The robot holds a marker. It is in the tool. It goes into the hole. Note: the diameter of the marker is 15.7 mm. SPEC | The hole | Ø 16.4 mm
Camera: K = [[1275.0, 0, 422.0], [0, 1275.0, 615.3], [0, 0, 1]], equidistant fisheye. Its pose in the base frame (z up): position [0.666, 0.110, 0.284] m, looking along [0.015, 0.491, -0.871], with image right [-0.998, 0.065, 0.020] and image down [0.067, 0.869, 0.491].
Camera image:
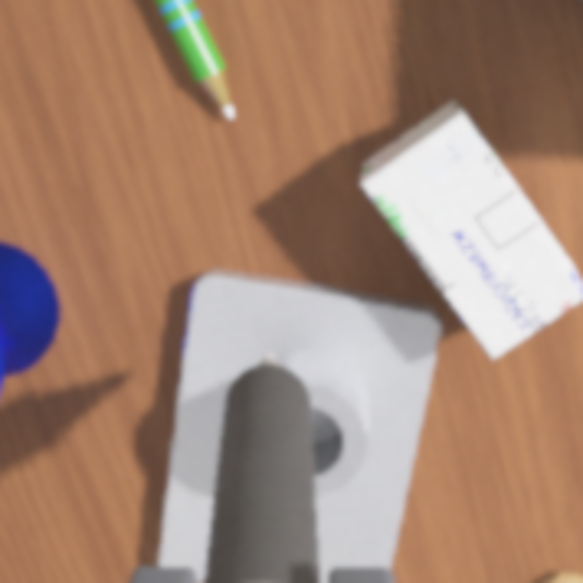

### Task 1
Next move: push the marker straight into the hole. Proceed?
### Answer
Not yet. Tilt the marker's rear end 4° to the left, pivoting on its leading end. Move the marker 1.12 cm to the right and 1.89 cm further from the camera. Then slide it straight in.
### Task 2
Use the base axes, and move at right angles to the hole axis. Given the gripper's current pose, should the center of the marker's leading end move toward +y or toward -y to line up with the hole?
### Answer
+y
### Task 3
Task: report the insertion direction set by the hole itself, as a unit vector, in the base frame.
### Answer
[0.00, 0.00, -1.00]
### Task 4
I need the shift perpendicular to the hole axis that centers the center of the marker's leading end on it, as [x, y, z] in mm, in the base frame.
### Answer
[-4.8, 21.4, 0.0]
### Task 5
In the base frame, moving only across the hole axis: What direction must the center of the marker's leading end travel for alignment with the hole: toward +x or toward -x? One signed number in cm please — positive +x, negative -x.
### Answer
-0.48
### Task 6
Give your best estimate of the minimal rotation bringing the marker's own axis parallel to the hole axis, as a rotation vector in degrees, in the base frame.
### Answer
[1, 4, 0]
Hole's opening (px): (305, 442)
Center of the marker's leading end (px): (269, 357)
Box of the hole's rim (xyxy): [267, 406, 344, 477]
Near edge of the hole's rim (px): (314, 407)
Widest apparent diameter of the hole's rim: 77 px
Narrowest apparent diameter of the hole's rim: 71 px
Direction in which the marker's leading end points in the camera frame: [-0.10, -0.50, 0.86]
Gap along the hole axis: 0.61 cm
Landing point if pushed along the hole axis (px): (272, 348)
